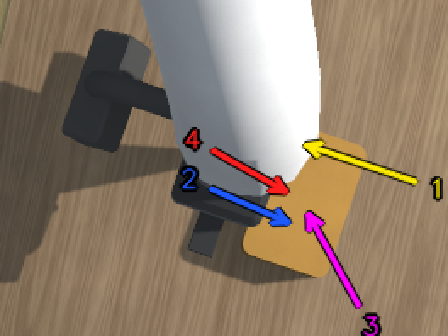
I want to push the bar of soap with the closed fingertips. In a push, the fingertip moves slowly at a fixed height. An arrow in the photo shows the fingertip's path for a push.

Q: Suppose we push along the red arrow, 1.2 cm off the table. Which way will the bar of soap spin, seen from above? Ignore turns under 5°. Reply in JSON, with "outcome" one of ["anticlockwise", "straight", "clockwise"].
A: {"outcome": "straight"}
